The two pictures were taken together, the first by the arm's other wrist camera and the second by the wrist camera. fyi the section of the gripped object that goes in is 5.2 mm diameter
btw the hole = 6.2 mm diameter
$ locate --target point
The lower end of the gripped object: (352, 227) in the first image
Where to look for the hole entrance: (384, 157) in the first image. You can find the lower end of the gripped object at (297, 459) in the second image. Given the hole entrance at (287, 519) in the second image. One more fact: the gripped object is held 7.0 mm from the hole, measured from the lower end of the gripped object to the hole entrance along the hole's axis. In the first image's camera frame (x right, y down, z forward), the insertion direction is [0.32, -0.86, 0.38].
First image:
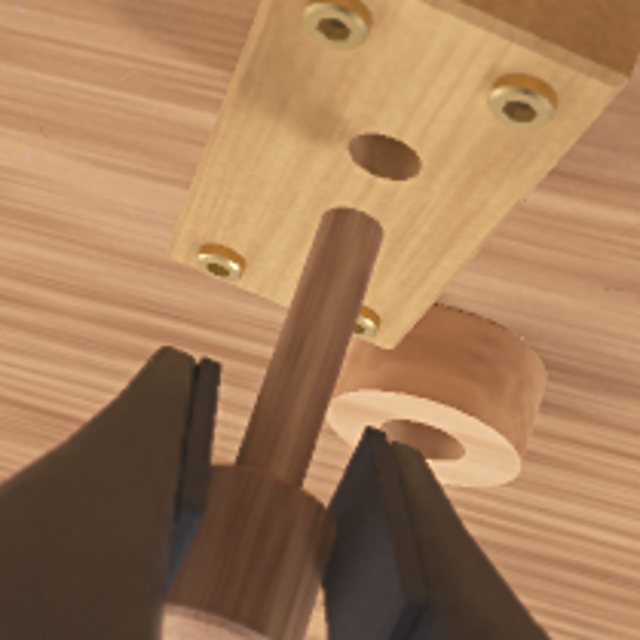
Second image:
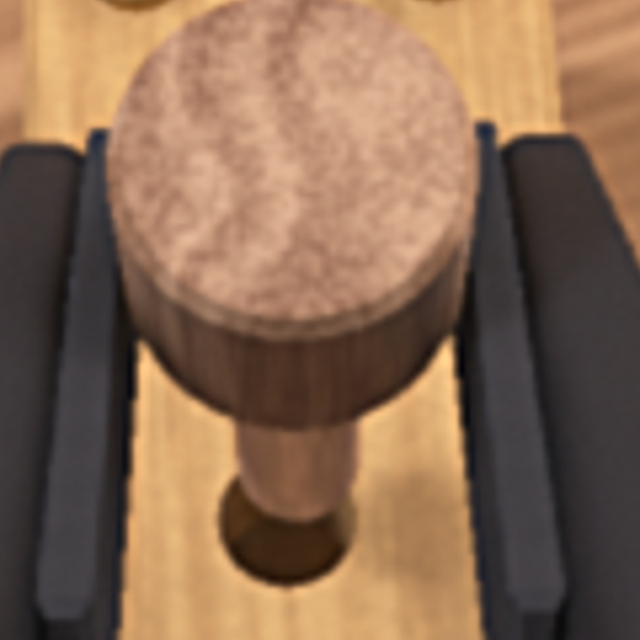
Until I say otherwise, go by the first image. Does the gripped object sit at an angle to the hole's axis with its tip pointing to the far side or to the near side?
Far side
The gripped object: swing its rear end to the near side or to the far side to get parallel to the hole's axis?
Far side
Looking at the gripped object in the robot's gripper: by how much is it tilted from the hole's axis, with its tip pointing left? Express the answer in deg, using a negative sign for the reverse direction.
+1
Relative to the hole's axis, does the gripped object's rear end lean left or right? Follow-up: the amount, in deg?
Right, 1 deg
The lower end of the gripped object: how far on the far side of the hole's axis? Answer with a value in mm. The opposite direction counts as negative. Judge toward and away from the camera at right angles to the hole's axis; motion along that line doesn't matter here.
+0.2
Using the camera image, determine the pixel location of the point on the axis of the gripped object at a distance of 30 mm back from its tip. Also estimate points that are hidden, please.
(235, 570)
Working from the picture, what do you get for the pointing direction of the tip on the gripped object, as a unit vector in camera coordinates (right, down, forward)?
[0.30, -0.84, 0.45]
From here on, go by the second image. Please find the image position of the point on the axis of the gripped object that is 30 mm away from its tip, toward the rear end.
(293, 217)
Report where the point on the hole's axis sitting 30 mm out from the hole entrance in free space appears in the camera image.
(286, 249)
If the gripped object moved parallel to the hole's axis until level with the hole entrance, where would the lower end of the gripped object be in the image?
(297, 512)
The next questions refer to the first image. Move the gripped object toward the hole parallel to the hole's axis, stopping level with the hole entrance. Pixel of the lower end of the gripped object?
(378, 156)
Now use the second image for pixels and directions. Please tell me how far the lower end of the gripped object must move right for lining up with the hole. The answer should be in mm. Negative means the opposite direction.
-0.5
